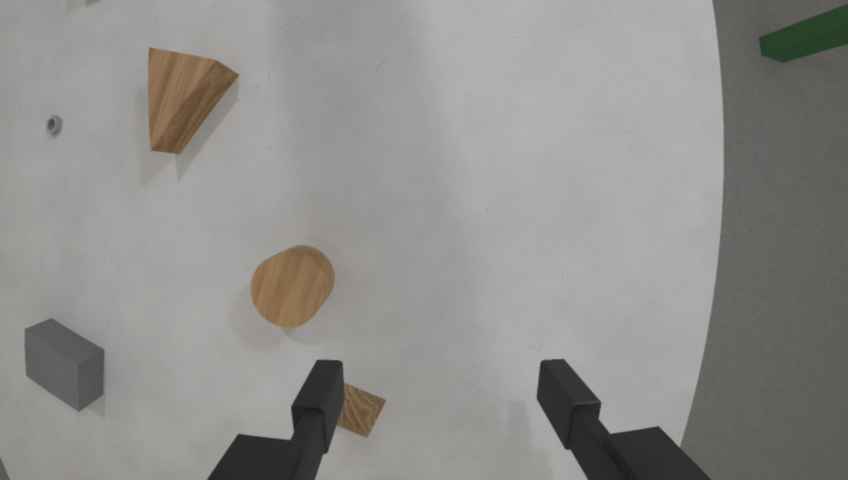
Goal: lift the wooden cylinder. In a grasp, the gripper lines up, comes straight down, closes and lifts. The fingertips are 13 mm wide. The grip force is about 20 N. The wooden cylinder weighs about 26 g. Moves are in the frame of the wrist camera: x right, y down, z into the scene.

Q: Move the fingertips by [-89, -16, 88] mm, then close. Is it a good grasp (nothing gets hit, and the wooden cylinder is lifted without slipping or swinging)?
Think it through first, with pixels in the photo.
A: Open fingertips: [221, 295] and [332, 299]
Their height above the table: 20 mm
Way in: clear.
The fingers overlap it by 17 mm from their tips.
Width at the pads: 37 mm
Once gripped, the pads press on it about 5° from head-on.
Weight: about 26 g
Center of mass: [294, 284], 8 mm horizontally from the middle of where it's gripped
The pads can hold that.
Answer: Yes.

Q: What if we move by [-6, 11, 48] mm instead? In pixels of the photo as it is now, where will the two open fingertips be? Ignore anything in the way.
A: [350, 369] and [496, 370]

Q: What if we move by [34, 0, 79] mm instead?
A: [437, 332] and [560, 330]
